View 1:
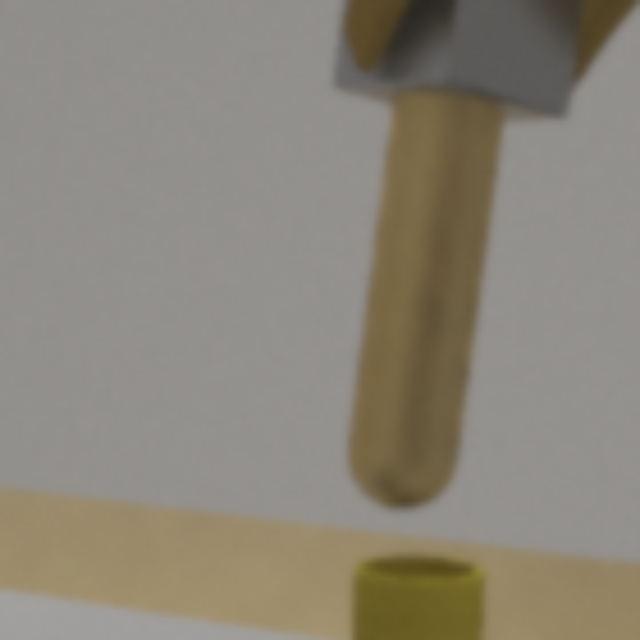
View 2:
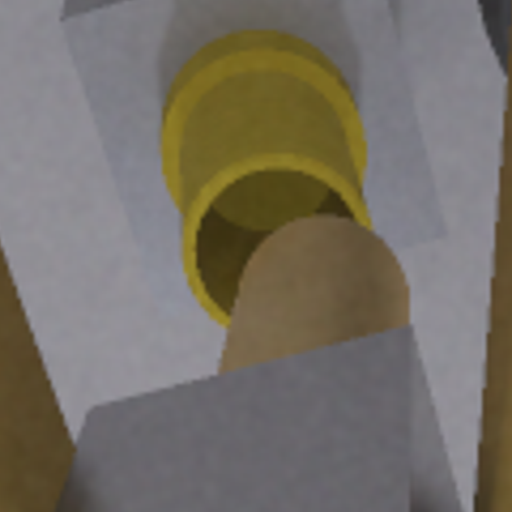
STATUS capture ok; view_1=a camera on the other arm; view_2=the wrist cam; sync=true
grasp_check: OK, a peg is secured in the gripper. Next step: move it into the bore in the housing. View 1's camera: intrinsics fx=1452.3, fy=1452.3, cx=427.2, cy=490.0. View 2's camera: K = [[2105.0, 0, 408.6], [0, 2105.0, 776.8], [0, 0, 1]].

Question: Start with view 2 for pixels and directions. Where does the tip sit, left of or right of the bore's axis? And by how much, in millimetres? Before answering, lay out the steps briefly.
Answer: Tip at (327, 279), bore at (279, 252)
Gap along the axis ≈ 8.0 mm
Pushed straight in, it lands at (321, 253)
Its miss has a component of 42.1 px right
Scale that way ≈ 10.95 px/mm
Offset = 42.1 / 10.95 = 3.8 mm
=> 3.8 mm right
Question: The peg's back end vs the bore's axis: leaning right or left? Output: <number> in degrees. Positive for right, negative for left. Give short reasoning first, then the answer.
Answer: Tip at (327, 279)
50 mm back along its center line: (299, 499)
If it were straight, that would be at (374, 501)
The difference has a component of 74.1 px left
At about 14.78 px/mm, that's 74.1 / 14.78 = 5.0 mm
Its back end leans asin(5.0 / 50) = 6° that way, so its tip points right
=> -6
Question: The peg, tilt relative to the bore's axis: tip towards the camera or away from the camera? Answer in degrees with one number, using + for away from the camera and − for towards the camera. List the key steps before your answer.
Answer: Tip at (327, 279)
50 mm back along its center line: (299, 499)
If it were straight, that would be at (374, 501)
The difference has a component of 13.8 px towards the camera
At about 13.71 px/mm, that's 13.8 / 13.71 = 1.0 mm
Its back end leans asin(1.0 / 50) = 1° that way, so its tip points away from the camera
=> 1
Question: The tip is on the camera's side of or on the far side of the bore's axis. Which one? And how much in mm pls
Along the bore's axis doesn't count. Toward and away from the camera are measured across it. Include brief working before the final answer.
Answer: View 2: tip at (327, 279), bore at (279, 252)
View 1: tip at (395, 508), bore at (420, 567)
Let g be the gap along the axis, d the offset away from view 2's camera, and s the offset to the right in view 2
s ≈ 3.8 mm
In view 2 it looks 2.9 mm out along the axis: 0.28 g + 0.96 d - 0.03 s = 2.9
In view 1 it looks 7.5 mm out along the axis: 0.98 g + 0.16 d - 0.12 s = 7.5
Solving: g = 8.0 mm, d = 0.8 mm
=> 0.8 mm to the far side
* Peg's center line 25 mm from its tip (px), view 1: (420, 319)
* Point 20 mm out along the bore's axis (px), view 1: (426, 418)
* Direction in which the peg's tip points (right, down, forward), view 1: [-0.13, 0.99, 0.10]
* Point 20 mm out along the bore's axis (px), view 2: (289, 322)
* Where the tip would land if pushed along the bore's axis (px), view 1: (393, 568)
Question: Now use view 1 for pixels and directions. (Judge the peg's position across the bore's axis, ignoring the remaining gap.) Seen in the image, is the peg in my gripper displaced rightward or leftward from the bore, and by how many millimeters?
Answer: Leftward, 3.6 mm
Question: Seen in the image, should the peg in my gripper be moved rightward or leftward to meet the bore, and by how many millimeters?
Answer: Rightward, 3.6 mm
